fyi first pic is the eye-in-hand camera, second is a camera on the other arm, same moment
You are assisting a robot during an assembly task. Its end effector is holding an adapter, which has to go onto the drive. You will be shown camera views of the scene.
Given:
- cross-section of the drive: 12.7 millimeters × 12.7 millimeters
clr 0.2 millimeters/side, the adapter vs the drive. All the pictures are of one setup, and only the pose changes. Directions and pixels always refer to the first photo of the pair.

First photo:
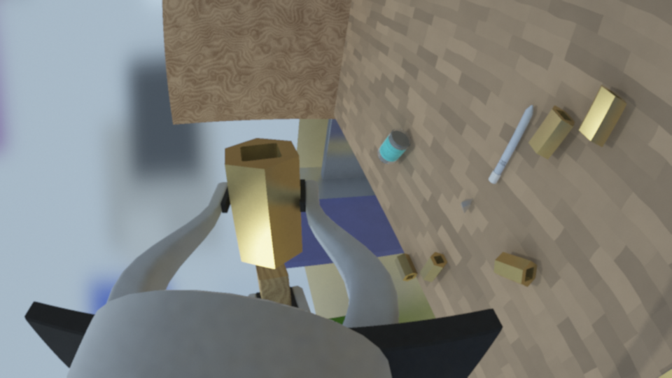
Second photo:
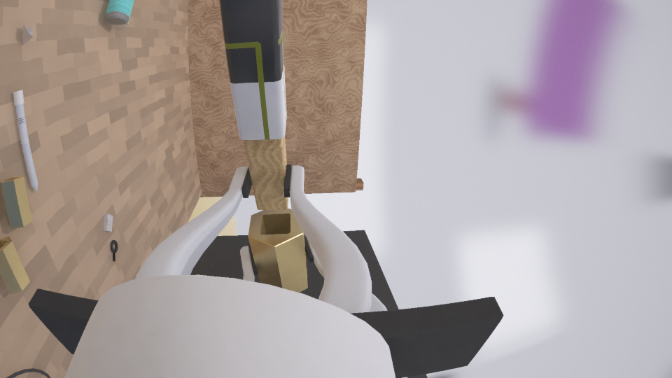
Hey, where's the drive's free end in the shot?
(271, 269)
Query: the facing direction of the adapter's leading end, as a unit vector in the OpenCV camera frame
[-0.03, 0.87, 0.50]

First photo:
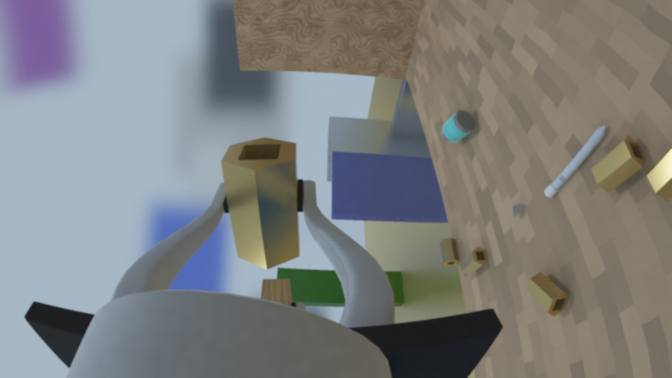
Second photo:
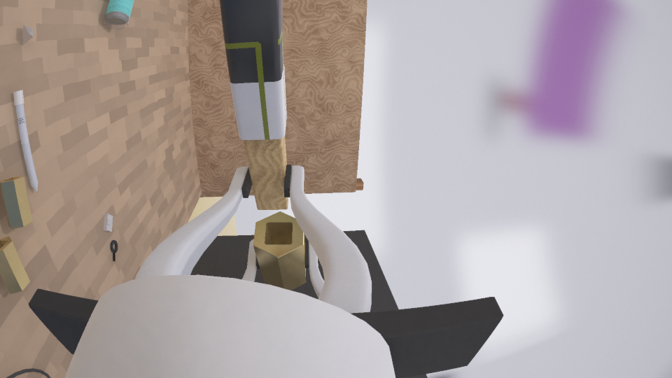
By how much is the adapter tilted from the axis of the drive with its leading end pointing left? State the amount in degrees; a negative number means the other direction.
0
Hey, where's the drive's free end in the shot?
(275, 288)
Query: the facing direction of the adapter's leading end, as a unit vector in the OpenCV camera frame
[-0.03, 0.87, 0.50]

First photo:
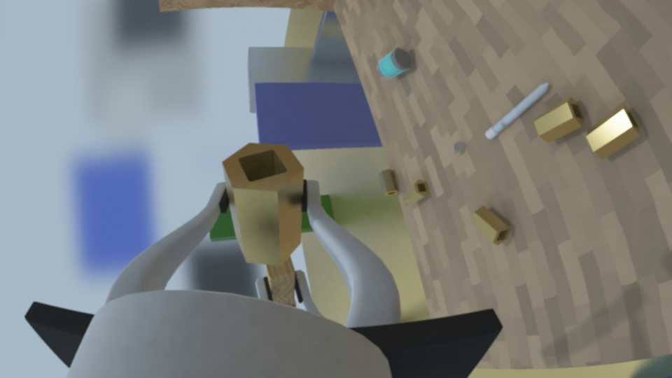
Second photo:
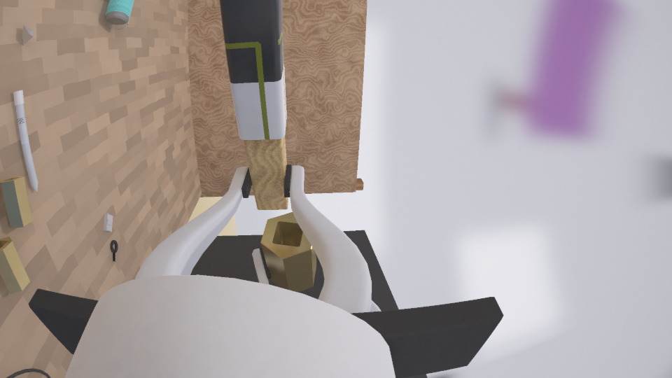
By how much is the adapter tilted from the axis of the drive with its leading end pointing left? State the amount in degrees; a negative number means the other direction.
-1
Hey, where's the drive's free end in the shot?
(279, 264)
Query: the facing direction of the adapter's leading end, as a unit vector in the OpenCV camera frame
[-0.10, 0.73, 0.68]
